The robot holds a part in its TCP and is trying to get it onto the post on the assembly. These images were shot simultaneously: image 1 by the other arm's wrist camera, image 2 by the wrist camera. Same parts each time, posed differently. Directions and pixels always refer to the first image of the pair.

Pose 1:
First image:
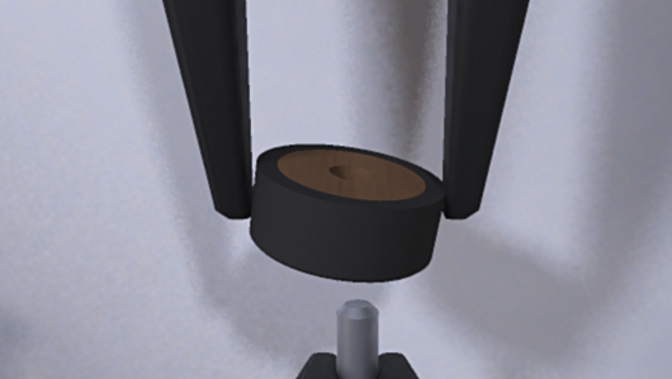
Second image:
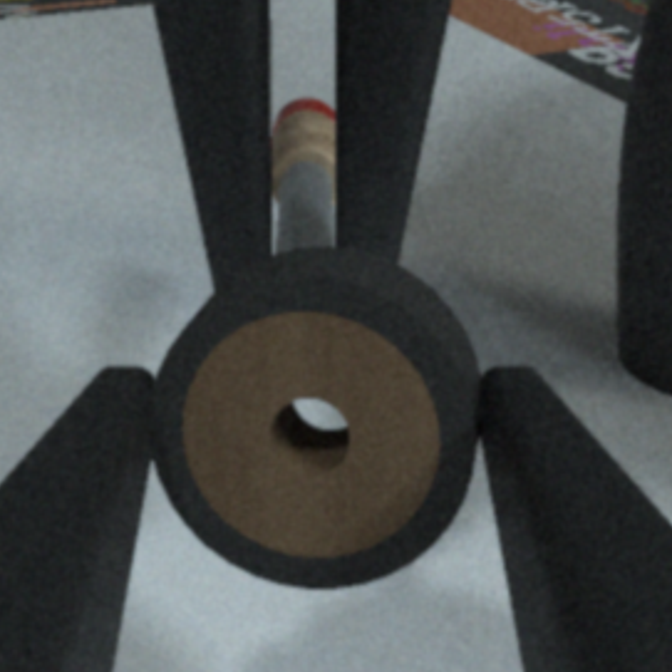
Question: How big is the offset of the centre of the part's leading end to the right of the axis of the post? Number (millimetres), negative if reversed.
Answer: -3.3

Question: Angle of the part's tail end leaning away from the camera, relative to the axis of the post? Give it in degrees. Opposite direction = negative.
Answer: -7

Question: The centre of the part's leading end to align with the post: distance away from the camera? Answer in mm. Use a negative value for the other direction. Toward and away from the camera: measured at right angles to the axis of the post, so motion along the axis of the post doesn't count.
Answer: -0.7

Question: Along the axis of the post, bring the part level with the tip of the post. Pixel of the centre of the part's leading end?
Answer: (341, 302)

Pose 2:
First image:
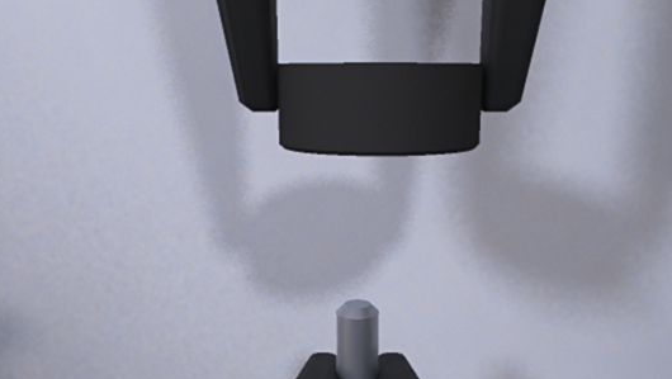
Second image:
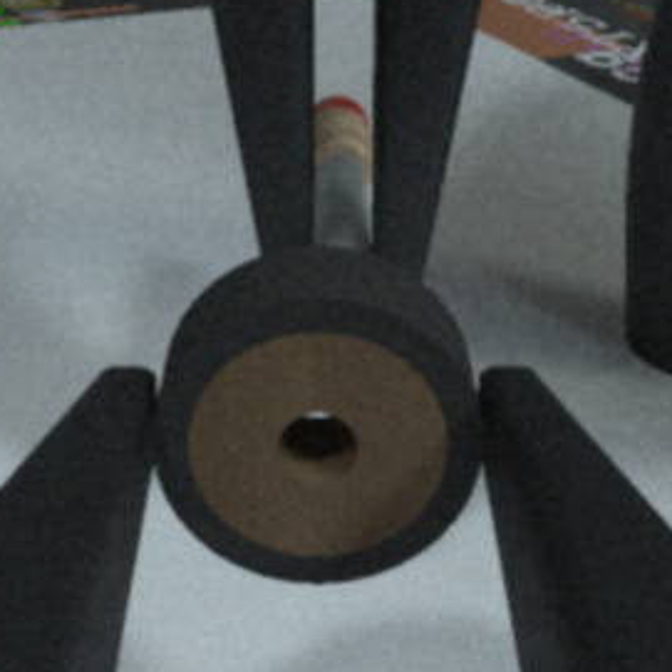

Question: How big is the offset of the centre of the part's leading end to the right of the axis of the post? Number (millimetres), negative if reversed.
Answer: 4.0

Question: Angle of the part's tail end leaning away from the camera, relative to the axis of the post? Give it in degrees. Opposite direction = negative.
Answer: 4

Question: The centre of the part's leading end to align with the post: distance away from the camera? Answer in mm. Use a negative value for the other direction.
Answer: 4.8

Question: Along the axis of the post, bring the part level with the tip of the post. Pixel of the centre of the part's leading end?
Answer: (377, 312)

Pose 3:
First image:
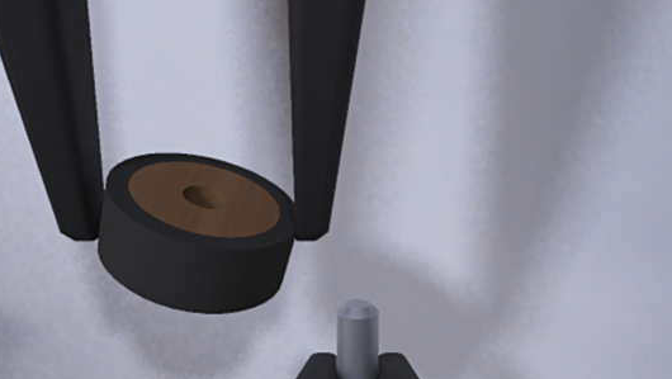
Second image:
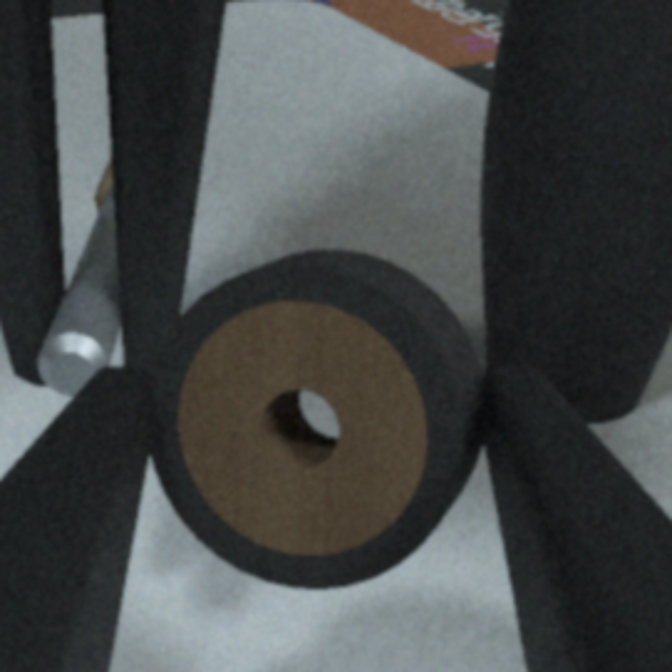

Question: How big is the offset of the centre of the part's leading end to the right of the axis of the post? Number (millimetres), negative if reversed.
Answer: -32.8

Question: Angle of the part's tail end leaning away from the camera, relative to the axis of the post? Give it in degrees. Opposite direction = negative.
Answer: -15

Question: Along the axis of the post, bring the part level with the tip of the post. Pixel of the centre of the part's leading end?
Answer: (196, 304)
